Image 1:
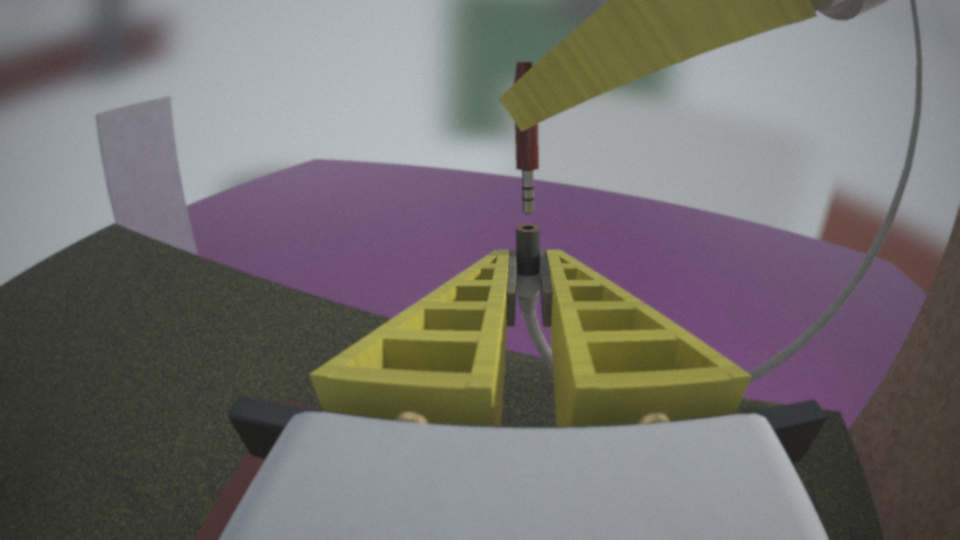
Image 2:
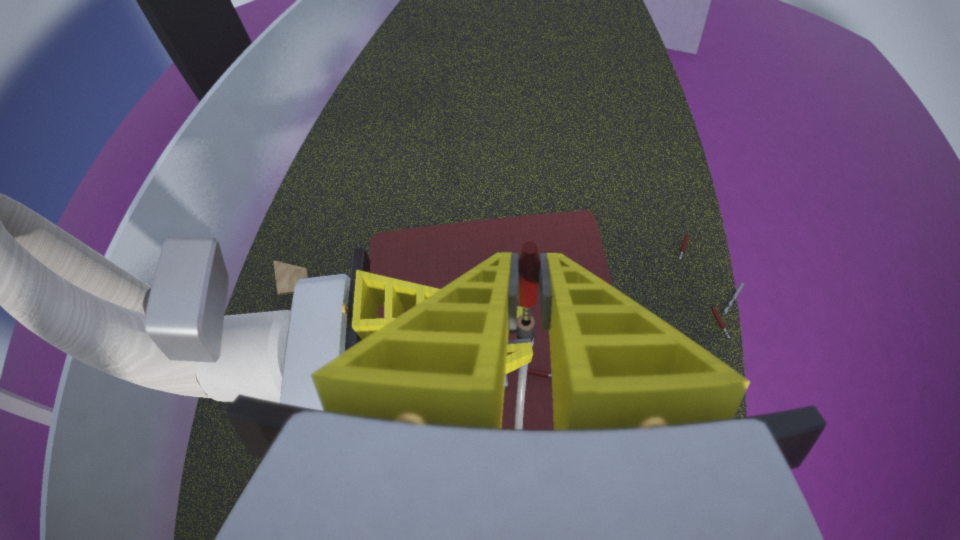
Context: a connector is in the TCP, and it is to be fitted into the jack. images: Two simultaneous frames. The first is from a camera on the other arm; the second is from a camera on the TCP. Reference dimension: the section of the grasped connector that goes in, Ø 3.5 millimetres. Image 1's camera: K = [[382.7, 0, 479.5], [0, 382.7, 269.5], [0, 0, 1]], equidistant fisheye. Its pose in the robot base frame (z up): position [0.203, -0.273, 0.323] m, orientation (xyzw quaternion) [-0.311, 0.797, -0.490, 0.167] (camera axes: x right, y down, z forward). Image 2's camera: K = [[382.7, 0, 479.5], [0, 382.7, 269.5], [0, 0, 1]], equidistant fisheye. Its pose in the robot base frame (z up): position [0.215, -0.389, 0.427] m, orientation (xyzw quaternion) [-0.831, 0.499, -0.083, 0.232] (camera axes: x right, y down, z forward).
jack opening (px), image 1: (527, 227)
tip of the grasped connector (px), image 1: (528, 213)
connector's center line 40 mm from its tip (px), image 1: (524, 80)
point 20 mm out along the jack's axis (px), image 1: (527, 164)
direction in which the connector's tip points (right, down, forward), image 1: [0.05, 0.90, 0.43]
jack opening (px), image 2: (525, 321)
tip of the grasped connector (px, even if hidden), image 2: (526, 316)
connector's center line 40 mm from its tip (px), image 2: (529, 258)
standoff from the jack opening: 4.7 mm
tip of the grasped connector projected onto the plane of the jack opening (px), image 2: (526, 322)
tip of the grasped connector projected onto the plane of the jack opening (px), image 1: (528, 227)
